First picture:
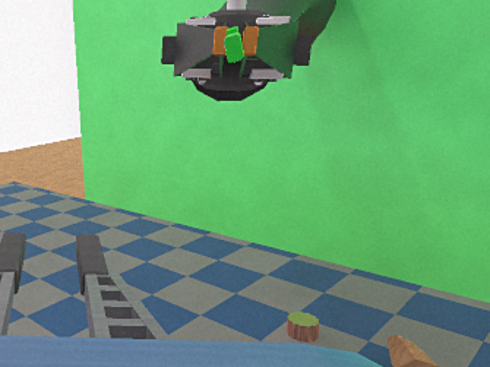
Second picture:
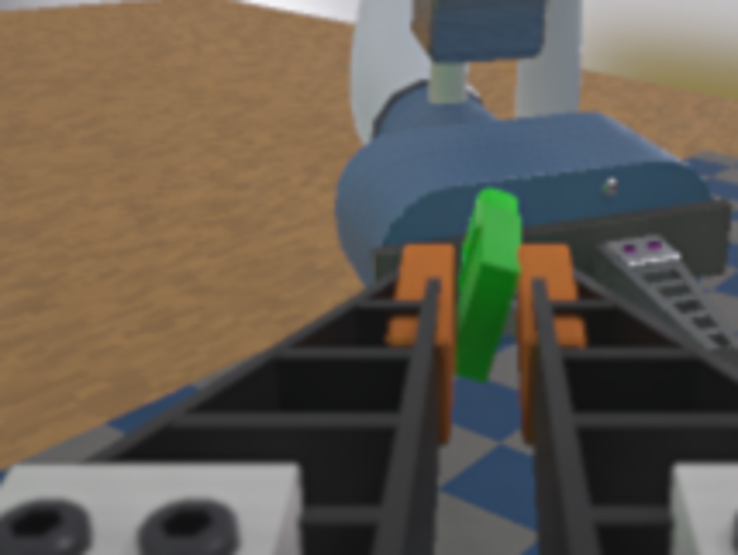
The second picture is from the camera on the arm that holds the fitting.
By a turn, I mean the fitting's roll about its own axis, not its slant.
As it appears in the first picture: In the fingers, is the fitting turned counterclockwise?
yes

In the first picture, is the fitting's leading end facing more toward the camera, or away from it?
toward
